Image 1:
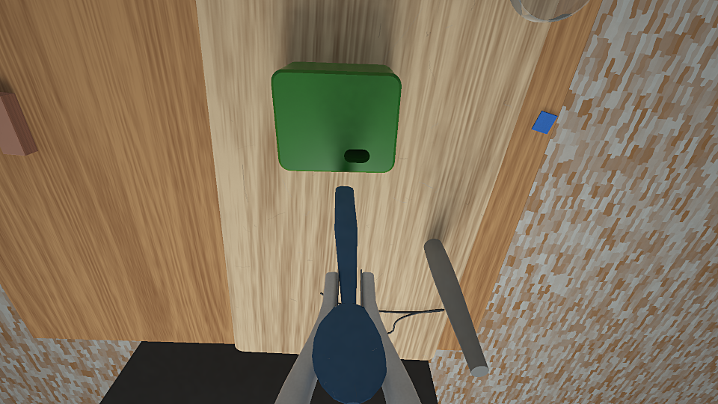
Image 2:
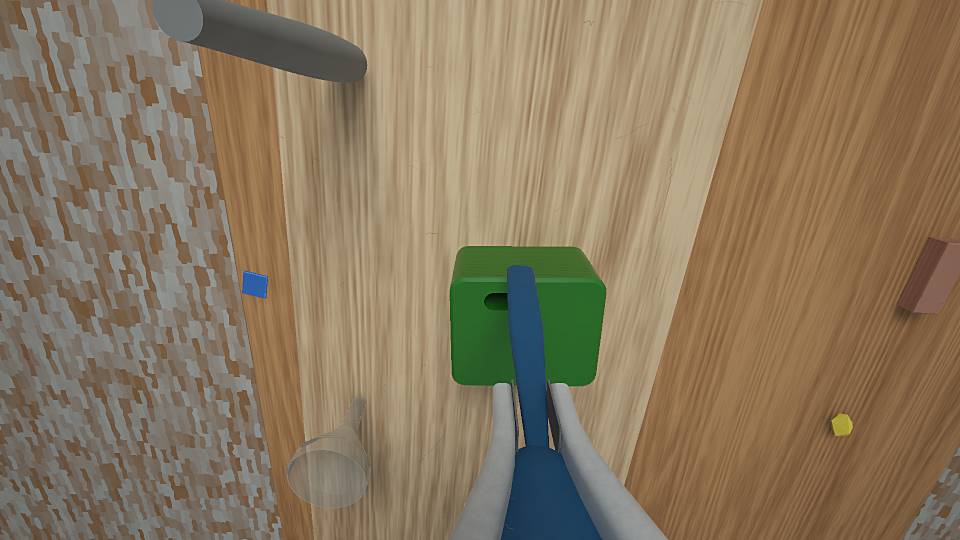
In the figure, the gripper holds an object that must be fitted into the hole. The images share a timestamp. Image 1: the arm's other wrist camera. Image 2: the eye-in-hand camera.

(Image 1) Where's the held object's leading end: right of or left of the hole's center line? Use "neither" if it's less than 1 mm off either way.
left
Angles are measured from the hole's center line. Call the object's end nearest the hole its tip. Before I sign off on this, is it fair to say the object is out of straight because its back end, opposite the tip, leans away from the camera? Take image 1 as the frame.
No
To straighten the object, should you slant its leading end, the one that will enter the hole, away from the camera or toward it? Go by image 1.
toward
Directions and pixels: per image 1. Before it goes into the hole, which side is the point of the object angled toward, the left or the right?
It's angled toward the left.
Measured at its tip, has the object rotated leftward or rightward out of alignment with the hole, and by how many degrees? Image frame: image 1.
Leftward, 2°
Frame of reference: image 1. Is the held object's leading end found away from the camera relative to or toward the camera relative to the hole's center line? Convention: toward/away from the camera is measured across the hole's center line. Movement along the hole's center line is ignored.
away
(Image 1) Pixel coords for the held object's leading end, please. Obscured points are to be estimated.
(344, 188)
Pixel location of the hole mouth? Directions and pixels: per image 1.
(356, 156)
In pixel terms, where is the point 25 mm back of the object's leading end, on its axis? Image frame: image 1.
(344, 202)
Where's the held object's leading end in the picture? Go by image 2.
(519, 267)
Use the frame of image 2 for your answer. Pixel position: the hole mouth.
(501, 301)
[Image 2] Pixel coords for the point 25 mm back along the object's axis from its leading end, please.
(522, 289)
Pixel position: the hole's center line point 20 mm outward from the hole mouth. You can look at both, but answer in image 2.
(502, 318)
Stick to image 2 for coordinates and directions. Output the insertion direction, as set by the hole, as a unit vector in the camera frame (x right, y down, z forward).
[0.00, -0.37, 0.93]
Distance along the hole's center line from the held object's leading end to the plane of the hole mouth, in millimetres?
7 mm
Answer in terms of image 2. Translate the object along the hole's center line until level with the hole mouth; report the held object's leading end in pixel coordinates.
(518, 263)
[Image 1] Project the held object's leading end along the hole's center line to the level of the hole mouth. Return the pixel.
(344, 184)
